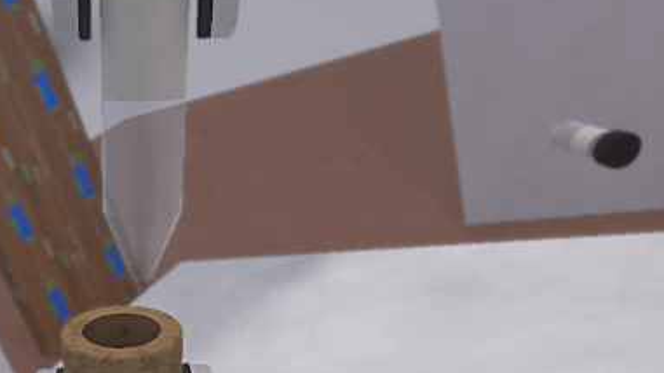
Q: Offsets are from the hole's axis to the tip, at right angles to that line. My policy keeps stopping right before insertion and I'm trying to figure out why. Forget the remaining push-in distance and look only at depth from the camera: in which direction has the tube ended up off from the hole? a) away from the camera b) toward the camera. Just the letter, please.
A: a
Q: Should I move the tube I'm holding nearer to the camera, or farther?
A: I should move it nearer.
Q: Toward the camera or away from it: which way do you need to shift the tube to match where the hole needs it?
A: Toward
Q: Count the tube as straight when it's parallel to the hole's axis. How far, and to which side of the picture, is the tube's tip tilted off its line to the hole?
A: 2° to the left
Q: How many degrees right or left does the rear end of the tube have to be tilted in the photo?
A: 2° left.
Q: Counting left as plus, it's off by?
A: -3.6 mm
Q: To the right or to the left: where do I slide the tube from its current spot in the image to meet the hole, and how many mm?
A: To the left, 3.6 mm
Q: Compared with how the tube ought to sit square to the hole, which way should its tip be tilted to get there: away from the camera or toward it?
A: Away from the camera
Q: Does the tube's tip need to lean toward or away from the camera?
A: It needs to lean away from the camera.
